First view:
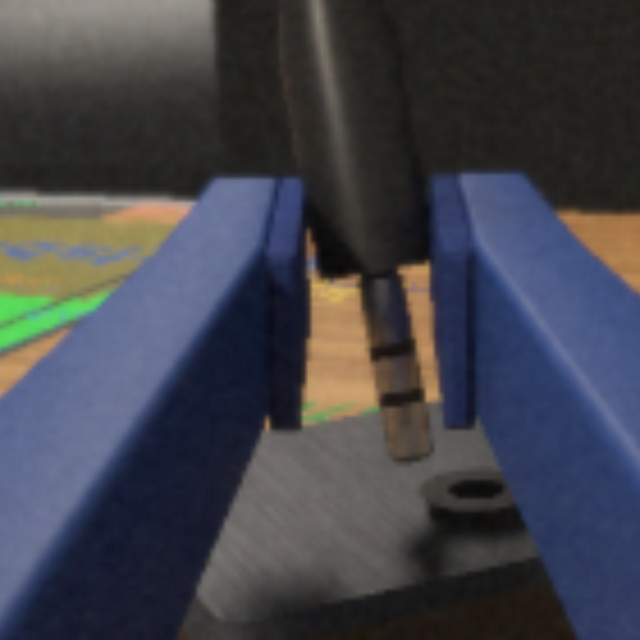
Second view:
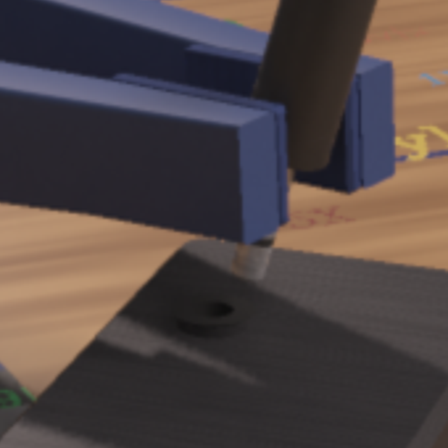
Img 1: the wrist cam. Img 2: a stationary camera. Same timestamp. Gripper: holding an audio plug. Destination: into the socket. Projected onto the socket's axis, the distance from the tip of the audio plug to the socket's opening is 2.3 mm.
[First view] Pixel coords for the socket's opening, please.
(476, 489)
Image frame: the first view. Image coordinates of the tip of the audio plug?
(412, 460)
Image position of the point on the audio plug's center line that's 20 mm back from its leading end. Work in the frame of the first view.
(364, 192)
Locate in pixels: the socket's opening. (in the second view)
(212, 309)
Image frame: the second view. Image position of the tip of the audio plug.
(245, 276)
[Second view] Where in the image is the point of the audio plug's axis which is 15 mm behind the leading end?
(286, 141)
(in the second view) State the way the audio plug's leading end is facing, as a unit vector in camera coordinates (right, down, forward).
[-0.24, 0.82, 0.53]
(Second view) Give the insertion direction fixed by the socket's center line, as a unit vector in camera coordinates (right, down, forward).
[0.00, 0.87, 0.50]
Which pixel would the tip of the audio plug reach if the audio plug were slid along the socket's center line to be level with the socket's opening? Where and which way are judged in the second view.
(245, 298)
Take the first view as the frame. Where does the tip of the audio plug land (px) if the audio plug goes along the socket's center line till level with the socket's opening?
(414, 491)
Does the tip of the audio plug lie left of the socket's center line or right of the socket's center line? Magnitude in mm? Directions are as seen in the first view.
4.6 mm left
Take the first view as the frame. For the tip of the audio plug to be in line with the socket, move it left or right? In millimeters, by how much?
4.6 mm right
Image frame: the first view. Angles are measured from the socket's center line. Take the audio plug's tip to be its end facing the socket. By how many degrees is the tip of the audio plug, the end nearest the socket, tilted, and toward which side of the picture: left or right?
7° to the right
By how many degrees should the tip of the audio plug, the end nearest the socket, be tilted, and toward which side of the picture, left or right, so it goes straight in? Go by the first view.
7° to the left
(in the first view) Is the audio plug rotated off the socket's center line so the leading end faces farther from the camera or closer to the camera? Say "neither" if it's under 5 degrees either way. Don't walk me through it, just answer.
closer
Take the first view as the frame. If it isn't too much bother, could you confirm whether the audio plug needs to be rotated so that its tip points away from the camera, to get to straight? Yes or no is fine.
Yes
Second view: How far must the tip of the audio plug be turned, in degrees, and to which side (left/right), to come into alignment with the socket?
14 degrees, right
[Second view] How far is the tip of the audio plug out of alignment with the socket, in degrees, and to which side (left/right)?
14 degrees, left
